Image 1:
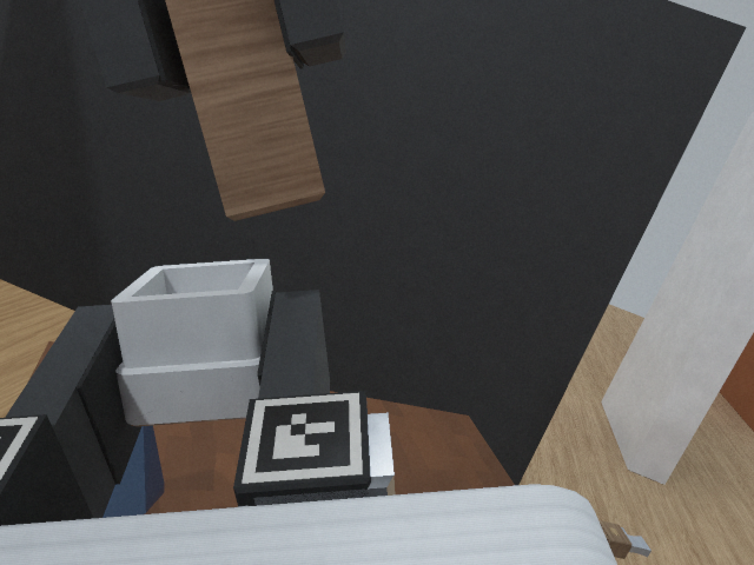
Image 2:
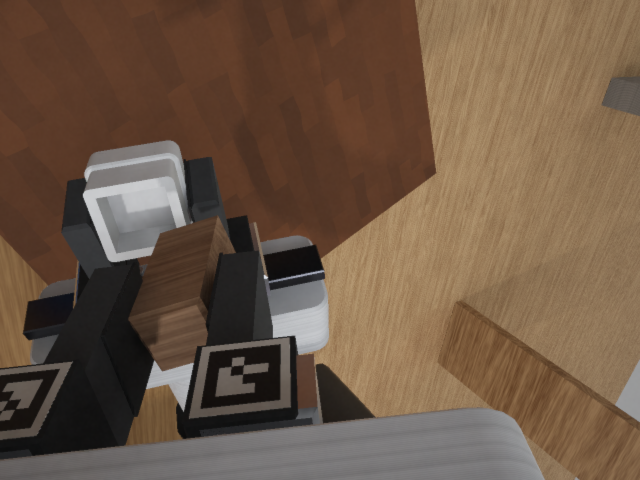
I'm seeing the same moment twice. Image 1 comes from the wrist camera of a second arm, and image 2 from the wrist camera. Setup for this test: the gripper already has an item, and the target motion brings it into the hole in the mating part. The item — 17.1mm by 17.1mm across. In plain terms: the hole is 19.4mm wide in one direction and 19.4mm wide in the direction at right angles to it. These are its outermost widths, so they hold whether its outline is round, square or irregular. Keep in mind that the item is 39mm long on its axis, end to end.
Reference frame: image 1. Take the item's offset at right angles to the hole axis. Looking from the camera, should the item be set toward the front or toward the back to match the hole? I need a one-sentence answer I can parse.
It should be set toward the back.

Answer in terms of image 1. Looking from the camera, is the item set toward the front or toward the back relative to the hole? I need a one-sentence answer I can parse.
It is set toward the front.

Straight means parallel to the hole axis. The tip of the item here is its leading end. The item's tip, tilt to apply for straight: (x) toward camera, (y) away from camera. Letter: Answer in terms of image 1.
y

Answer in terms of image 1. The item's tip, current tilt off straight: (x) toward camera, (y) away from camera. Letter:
x

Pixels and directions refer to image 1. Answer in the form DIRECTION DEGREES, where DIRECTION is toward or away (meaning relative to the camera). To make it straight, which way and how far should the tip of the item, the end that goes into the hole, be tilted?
away 5

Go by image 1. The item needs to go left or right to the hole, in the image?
Left

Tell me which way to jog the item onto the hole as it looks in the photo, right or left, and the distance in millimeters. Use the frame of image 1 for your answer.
Left, 16 millimeters

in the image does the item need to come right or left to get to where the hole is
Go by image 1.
left

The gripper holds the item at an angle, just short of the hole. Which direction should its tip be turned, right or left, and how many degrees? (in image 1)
Left, 8 degrees
